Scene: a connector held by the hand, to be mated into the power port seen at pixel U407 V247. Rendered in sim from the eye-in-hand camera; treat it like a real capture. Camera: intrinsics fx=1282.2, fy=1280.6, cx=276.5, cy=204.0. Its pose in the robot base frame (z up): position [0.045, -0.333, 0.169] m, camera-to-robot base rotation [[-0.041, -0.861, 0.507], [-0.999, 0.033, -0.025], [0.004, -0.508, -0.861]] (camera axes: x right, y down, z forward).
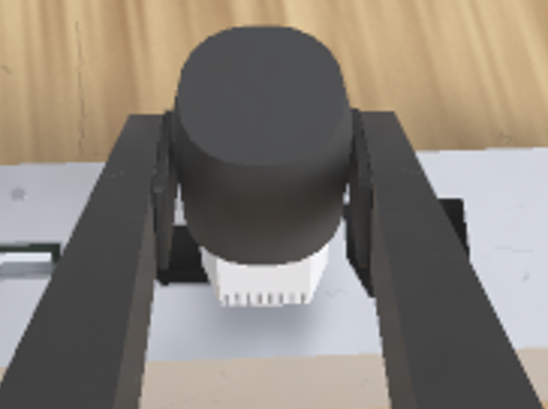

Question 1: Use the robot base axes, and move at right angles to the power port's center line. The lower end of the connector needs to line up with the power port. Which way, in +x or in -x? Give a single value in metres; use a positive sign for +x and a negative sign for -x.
0.004

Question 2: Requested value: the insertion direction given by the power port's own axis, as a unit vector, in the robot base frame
[0.00, 0.00, -1.00]

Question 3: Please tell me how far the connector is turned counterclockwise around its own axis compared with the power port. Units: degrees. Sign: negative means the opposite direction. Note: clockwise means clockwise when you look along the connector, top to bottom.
-1.5

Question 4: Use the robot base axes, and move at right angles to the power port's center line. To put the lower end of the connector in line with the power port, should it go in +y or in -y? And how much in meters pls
0.019 m -y

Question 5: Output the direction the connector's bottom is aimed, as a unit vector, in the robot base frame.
[0.08, -0.01, -1.00]

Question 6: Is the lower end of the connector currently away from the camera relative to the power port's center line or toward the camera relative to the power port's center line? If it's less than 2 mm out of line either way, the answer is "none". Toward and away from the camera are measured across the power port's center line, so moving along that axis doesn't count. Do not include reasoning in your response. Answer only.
toward

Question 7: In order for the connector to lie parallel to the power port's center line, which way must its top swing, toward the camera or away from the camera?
away

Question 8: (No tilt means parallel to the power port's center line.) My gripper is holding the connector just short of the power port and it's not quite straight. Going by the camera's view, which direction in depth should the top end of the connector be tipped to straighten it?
Away from the camera

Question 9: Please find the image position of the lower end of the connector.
(264,255)

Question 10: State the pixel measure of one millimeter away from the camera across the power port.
6.6

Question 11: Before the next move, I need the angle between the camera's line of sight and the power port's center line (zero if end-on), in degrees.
29.2

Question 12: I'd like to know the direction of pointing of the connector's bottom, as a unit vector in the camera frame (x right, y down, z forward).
[0.00, 0.44, 0.90]

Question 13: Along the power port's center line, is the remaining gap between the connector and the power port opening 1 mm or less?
no

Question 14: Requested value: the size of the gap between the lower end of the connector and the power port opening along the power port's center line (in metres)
0.006

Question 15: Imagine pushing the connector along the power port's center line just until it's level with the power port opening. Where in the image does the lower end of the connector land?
(264,276)
